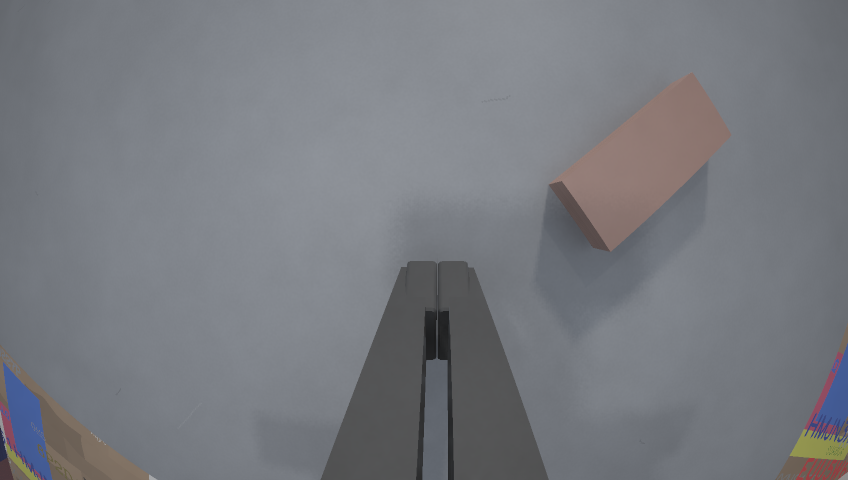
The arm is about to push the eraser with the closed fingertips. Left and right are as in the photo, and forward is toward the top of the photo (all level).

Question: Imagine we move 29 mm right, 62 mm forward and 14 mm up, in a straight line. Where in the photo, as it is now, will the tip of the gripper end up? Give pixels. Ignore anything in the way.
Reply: [564, 19]

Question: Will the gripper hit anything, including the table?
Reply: No.

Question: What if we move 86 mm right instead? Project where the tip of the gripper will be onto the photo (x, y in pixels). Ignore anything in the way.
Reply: [727, 279]

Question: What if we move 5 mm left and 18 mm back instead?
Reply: [415, 357]

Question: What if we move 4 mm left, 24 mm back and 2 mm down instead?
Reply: [422, 374]

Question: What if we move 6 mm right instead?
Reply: [461, 286]
